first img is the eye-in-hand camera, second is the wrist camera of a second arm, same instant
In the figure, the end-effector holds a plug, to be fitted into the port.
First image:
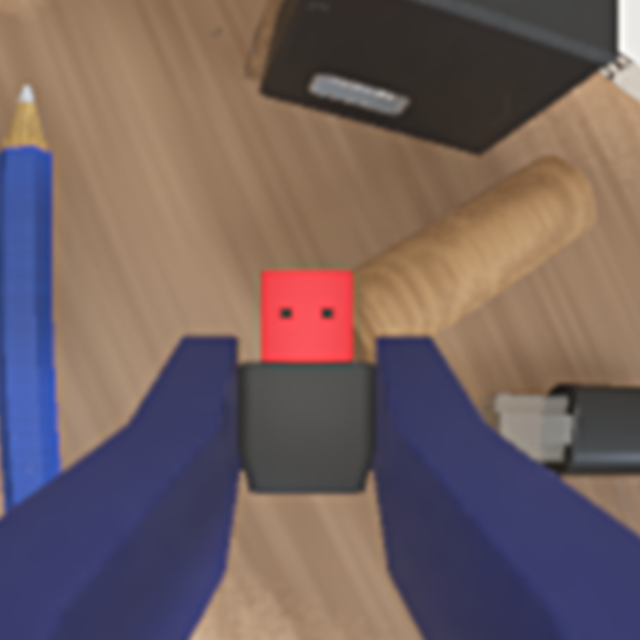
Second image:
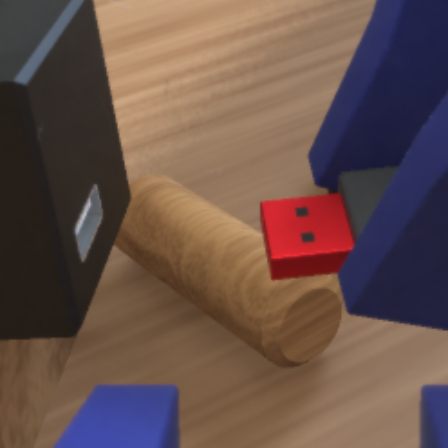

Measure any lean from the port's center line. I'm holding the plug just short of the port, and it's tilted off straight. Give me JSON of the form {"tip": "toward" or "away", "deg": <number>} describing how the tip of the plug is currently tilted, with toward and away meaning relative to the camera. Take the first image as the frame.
{"tip": "toward", "deg": 6}

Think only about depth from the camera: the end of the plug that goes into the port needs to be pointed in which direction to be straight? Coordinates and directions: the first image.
Away from the camera

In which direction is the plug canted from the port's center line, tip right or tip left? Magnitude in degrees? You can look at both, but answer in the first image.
left, 11°

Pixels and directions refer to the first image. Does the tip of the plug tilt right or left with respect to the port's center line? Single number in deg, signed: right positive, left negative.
-11

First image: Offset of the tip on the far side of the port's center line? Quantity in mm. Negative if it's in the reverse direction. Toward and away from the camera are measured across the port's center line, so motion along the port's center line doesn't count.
3

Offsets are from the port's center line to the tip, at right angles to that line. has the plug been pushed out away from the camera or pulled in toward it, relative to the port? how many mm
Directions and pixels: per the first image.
pushed out away from the camera, 3 mm

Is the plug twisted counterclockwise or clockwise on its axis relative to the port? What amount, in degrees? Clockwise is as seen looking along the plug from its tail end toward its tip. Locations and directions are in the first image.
counterclockwise, 13°

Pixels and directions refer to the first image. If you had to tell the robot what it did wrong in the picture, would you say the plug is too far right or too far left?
I'd say it's too far left.
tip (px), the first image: [306, 271]
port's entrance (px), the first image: [358, 94]
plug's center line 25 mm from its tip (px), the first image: [306, 458]
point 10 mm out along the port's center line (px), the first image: [346, 160]
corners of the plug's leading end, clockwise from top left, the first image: [260, 269], [352, 269], [350, 273], [262, 273]
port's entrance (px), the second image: [89, 222]
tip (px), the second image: [265, 240]
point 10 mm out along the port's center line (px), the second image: [157, 218]
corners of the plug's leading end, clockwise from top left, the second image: [259, 200], [270, 259], [271, 281], [260, 223]
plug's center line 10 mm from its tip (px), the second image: [334, 232]
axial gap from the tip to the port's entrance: 25 mm
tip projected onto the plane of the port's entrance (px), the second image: [90, 249]
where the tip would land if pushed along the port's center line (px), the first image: [339, 100]
